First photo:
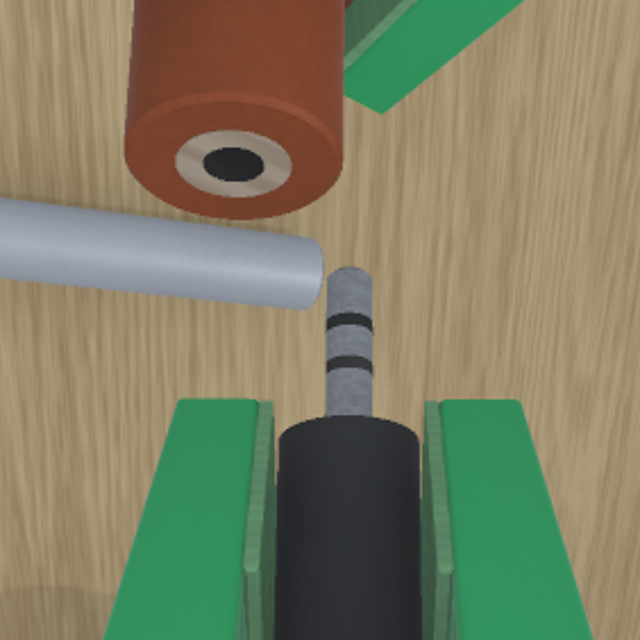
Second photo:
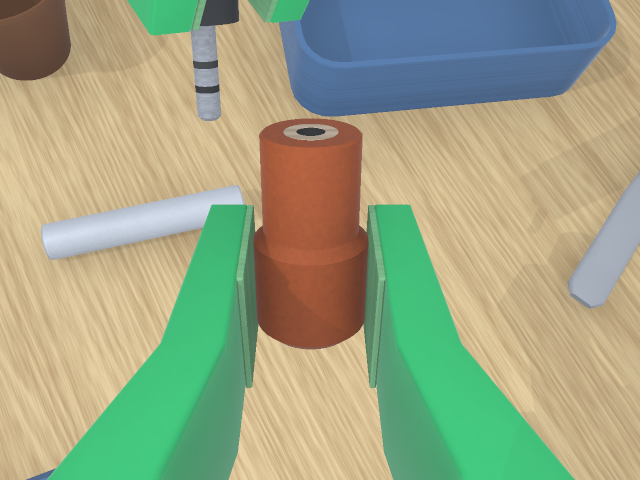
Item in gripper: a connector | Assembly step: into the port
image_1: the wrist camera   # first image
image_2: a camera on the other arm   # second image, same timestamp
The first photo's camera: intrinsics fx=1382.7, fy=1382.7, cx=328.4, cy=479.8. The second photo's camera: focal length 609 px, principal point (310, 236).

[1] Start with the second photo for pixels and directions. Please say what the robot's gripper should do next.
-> Move the connector 14.6 mm right and 7.5 mm toward the camera. Then slide it straight in.
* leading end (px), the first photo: (349, 274)
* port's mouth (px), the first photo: (233, 164)
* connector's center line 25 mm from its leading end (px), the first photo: (348, 588)
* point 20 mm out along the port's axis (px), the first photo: (222, 440)
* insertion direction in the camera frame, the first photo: [0.01, -0.93, 0.36]
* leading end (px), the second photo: (209, 118)
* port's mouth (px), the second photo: (310, 131)
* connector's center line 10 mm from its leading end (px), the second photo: (204, 50)
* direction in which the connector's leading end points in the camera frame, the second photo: [0.00, 0.89, 0.45]
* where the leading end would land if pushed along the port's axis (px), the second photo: (209, 119)
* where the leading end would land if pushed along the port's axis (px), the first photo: (349, 272)
